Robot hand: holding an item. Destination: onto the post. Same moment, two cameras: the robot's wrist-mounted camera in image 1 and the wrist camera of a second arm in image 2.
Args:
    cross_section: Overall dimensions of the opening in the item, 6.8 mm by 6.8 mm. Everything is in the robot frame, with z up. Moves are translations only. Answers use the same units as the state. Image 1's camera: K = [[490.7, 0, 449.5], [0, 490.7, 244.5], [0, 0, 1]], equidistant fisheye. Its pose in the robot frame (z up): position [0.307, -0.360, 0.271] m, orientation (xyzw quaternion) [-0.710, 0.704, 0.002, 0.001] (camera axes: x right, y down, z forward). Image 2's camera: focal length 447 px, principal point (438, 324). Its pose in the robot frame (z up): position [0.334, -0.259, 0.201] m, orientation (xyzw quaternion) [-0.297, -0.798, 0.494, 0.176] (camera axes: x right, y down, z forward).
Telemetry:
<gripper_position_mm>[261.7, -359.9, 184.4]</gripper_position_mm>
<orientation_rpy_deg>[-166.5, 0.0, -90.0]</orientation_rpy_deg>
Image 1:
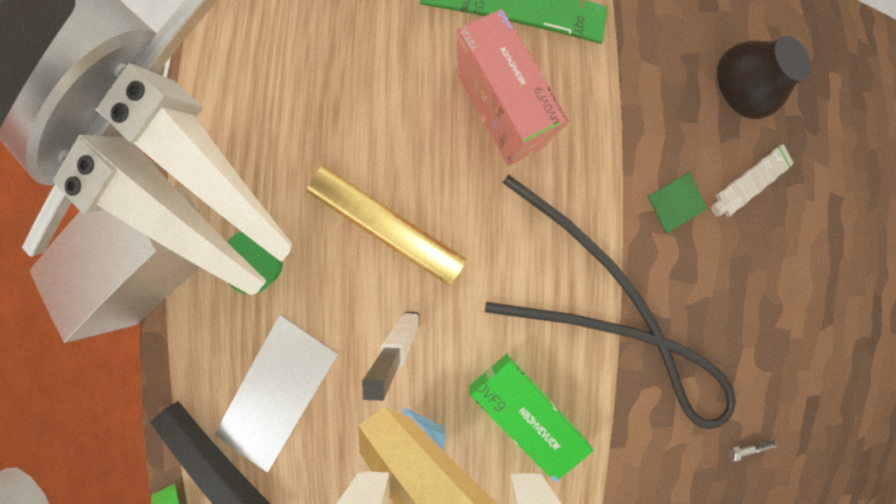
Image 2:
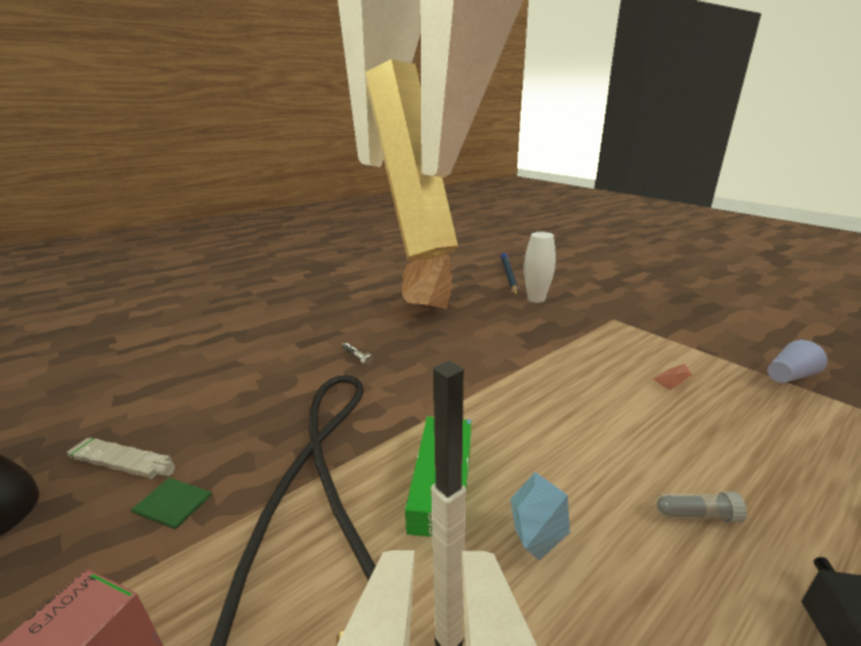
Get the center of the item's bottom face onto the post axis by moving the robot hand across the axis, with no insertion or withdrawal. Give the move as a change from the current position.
[1.2, 7.5, 0.0]
